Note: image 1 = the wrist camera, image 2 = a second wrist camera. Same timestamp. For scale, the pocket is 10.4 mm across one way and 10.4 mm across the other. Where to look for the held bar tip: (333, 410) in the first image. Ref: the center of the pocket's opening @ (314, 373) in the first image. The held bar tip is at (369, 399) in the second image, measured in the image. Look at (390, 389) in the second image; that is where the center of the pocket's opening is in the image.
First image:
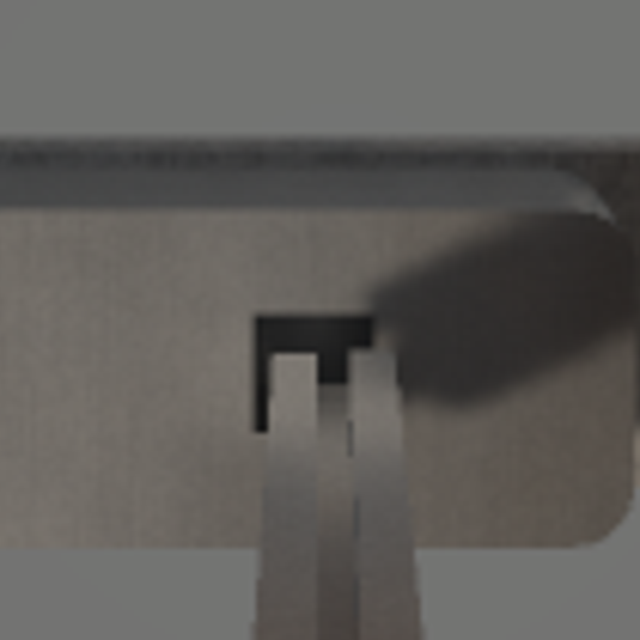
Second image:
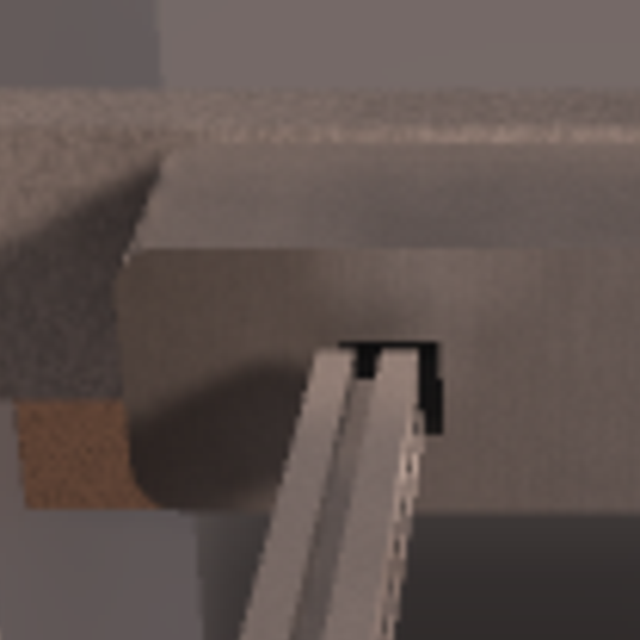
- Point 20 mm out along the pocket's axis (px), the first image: (311, 420)
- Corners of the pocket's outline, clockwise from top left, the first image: (252, 313), (375, 313), (375, 433), (253, 433)
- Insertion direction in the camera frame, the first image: [0.00, -0.15, 0.99]
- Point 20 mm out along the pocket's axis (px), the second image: (378, 476)
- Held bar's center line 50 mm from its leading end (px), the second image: (323, 624)
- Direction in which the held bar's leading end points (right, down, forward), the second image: [0.01, -0.45, 0.89]
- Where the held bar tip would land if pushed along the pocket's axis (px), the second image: (373, 371)
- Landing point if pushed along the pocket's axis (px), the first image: (333, 395)

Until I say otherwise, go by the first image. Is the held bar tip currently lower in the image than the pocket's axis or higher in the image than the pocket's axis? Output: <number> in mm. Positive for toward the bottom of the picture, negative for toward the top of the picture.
+1.9

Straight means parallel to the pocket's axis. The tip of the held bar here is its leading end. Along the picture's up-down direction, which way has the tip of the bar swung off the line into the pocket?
Upward

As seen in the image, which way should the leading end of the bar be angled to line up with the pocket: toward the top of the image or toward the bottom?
bottom
